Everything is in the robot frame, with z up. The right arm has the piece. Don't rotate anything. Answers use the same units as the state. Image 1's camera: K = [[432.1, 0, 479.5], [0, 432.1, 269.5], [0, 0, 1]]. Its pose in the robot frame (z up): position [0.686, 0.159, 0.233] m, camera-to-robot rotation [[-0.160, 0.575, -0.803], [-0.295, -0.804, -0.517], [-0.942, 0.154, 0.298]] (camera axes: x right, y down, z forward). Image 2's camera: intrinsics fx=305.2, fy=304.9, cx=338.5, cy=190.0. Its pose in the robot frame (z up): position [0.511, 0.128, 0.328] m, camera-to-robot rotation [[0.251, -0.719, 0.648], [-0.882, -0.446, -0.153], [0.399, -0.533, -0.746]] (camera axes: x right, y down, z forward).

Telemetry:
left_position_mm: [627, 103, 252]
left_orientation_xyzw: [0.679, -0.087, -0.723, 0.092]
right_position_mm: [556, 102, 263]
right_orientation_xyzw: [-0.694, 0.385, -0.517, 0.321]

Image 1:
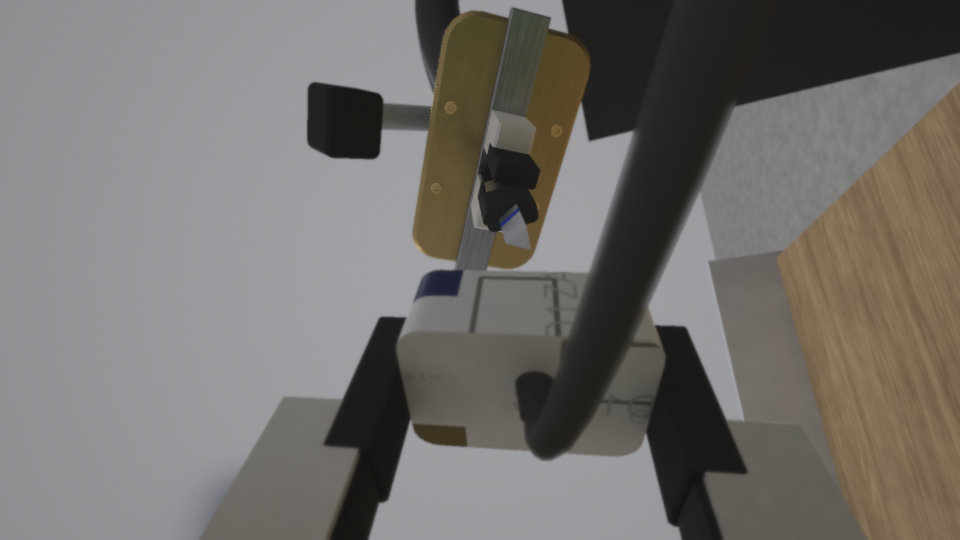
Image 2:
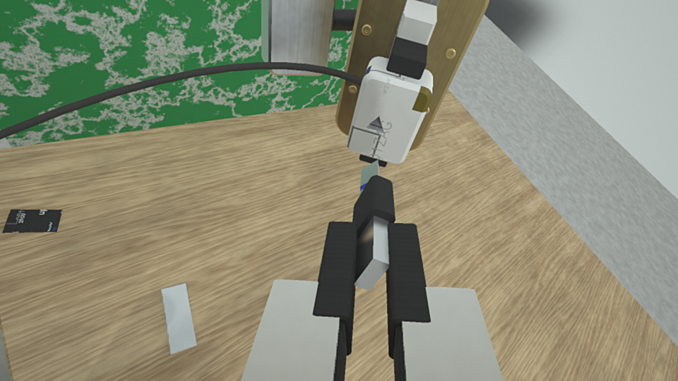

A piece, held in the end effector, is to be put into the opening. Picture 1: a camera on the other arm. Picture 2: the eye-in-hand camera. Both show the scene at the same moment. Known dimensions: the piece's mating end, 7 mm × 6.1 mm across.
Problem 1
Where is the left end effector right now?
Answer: [627, 103, 252]
